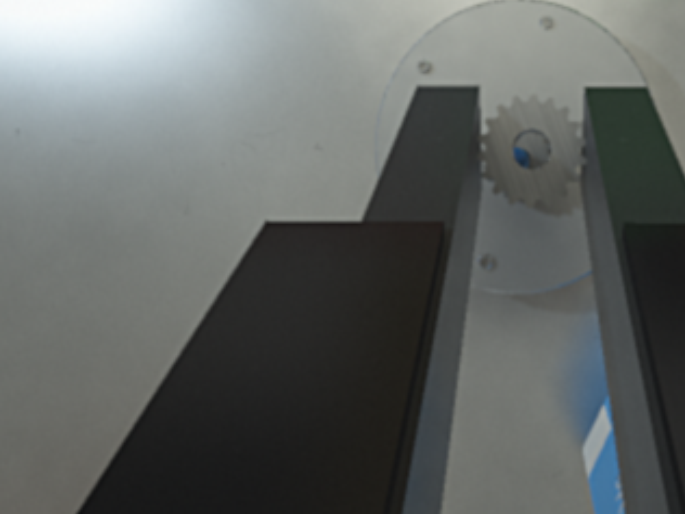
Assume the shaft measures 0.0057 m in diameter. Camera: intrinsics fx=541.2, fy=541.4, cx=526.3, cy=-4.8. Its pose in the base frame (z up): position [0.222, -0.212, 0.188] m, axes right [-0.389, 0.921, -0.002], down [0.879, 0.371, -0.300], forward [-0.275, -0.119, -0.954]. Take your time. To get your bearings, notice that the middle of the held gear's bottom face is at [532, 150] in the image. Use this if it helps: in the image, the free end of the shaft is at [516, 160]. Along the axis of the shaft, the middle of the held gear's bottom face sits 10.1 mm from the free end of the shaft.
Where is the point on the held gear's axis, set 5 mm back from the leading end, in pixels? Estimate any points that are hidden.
[531, 150]
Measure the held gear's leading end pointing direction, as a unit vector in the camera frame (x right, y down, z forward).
[0.02, 0.30, 0.95]
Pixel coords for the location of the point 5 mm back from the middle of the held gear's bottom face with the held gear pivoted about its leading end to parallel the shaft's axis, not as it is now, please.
[532, 150]
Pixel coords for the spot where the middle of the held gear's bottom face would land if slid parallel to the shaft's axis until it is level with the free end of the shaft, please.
[531, 151]
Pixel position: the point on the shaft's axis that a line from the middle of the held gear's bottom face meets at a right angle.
[515, 160]
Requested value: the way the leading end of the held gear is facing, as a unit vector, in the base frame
[-0.01, 0.01, -1.00]
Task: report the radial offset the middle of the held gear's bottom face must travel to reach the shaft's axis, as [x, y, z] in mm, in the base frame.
[3.0, -2.4, 0.0]
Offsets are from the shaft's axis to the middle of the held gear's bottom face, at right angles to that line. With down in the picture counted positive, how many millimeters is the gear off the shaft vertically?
-1.9 mm
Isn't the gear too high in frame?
Yes
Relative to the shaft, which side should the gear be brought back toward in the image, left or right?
Left
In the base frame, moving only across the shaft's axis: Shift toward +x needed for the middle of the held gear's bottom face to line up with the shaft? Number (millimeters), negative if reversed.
+3.0
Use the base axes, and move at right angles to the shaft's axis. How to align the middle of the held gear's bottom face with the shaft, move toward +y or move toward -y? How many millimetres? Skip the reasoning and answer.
-y, 2.4 mm
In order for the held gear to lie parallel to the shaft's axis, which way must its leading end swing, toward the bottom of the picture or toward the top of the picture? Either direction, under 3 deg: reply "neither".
neither
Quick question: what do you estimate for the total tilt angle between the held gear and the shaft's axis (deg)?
1 deg
